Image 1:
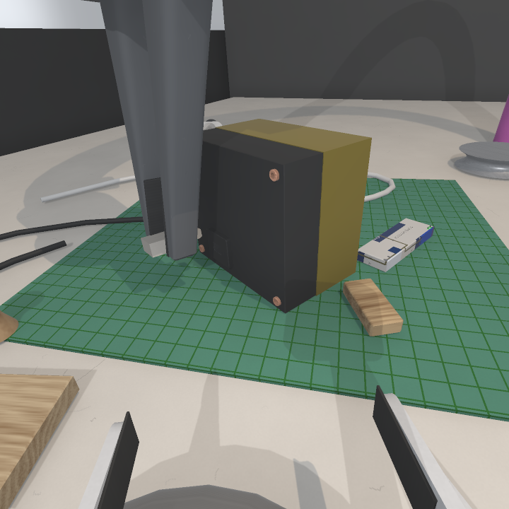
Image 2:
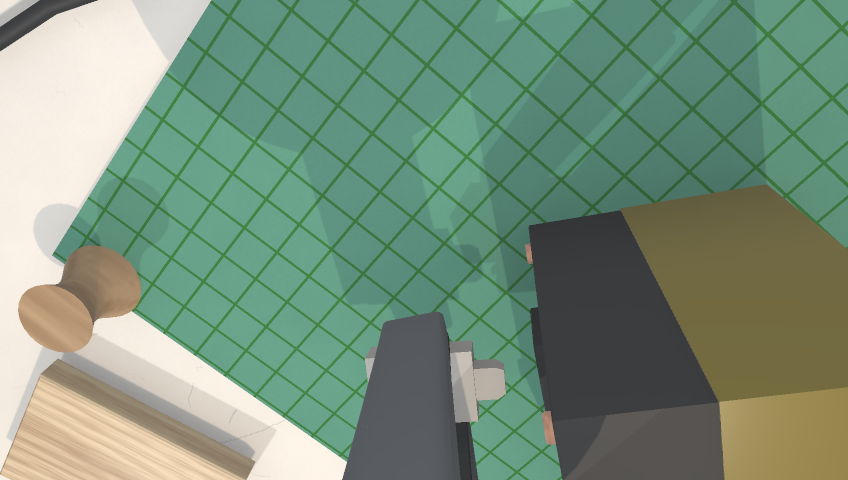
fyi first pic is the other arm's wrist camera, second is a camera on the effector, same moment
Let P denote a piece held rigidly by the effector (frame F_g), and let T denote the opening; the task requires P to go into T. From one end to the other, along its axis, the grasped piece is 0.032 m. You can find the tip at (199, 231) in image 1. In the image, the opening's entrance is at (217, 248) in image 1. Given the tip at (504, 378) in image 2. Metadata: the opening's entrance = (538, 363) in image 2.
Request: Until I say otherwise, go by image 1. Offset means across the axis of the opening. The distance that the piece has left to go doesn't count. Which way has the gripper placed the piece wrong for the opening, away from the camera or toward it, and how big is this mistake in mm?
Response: Toward the camera, 2 mm.
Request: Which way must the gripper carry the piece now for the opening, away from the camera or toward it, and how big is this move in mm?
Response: Away from the camera, 2 mm.
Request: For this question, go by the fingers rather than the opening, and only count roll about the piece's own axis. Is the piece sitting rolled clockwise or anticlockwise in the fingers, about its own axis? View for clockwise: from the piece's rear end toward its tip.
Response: Anticlockwise
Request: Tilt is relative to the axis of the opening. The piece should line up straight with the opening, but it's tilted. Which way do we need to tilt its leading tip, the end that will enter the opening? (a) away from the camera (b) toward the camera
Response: a
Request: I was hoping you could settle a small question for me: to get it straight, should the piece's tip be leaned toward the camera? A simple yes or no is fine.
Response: No
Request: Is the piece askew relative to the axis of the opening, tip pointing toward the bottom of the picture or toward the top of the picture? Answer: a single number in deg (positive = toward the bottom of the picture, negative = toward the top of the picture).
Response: 4
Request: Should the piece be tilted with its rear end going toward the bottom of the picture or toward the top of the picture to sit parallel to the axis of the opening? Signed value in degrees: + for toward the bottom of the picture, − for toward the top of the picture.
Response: 4
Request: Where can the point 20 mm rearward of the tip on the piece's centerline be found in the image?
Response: (166, 241)
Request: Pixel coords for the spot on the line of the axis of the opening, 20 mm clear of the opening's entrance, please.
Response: (188, 260)
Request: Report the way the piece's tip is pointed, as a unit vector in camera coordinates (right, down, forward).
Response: [0.83, -0.30, 0.46]
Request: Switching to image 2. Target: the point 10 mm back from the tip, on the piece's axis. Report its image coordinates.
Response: (462, 380)
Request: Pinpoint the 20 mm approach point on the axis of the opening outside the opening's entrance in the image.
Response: (460, 373)
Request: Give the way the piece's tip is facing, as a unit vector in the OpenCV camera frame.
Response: [0.99, -0.09, -0.12]
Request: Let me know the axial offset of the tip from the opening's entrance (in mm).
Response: 8 mm
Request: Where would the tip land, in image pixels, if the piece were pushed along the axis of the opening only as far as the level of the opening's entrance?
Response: (537, 374)
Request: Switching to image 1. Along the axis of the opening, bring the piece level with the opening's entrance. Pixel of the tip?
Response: (210, 227)
